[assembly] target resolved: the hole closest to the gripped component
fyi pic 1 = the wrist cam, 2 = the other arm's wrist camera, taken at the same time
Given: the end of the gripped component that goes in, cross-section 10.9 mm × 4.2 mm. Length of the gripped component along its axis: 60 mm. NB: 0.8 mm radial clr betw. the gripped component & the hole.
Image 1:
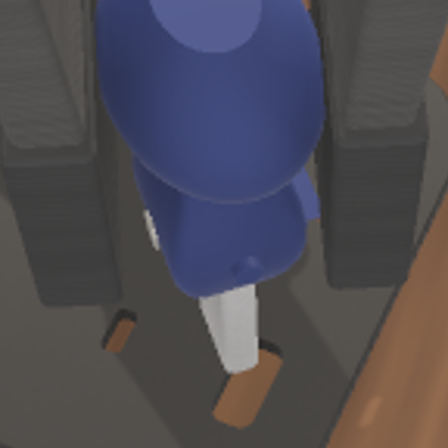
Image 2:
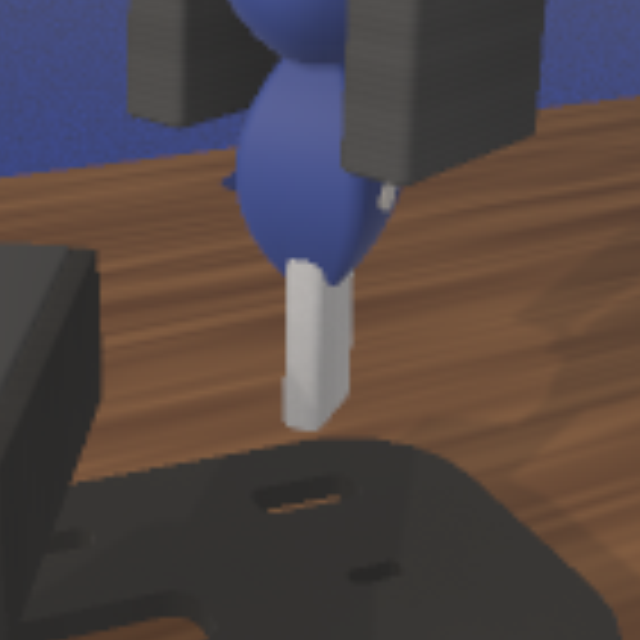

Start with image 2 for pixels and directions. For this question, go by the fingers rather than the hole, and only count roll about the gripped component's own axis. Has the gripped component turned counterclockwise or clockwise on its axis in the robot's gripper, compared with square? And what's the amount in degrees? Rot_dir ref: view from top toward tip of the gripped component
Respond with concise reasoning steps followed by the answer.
Across its tip, its midline runs from (300,405) to (333,411)
Square in the fingers, that would run from (302,403) to (331,413)
So it's rolled about 15° counterclockwise
So: counterclockwise, 15°

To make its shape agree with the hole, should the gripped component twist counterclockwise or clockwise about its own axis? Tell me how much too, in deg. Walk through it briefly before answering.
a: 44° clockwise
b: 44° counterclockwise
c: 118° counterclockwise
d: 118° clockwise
Across its tip, its midline runs from (300,405) to (333,411)
Matched to the hole, that would run from (309,400) to (324,416)
So it's rolled about 44° counterclockwise
So: a

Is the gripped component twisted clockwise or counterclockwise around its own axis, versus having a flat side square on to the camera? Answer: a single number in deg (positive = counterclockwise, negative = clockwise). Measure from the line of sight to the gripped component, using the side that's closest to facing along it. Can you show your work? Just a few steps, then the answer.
Across its tip, its midline runs from (300,405) to (333,411)
Square to the camera, that would run from (299,408) to (335,408)
So it's rolled about 21° clockwise
So: -21

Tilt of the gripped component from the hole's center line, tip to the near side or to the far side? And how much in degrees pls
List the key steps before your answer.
If it were straight, the gripped component would be seen about 64° from end-on
It's seen about 62° from end-on
Its top leans 64 - 62 = 2° to the near side, so its tip points to the far side
So: far side, 2°

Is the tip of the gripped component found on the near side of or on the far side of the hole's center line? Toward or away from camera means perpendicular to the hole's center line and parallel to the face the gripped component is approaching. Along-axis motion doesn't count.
near side
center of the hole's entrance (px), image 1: (247,382)
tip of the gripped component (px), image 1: (229,334)
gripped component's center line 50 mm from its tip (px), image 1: (209,67)
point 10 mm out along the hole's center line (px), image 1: (245,346)
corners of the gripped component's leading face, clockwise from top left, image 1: (199,302), (231,293), (259,365), (227,375)
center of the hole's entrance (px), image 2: (305,492)
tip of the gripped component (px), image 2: (317,408)
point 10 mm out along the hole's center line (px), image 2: (309,412)
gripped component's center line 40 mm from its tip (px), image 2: (326,57)
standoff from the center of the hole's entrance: 11.4 mm
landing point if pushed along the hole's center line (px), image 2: (313,501)
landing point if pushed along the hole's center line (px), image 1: (232,375)

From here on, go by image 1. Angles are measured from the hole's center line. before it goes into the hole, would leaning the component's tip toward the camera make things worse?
yes

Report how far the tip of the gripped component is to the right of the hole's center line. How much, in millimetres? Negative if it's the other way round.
-1.9
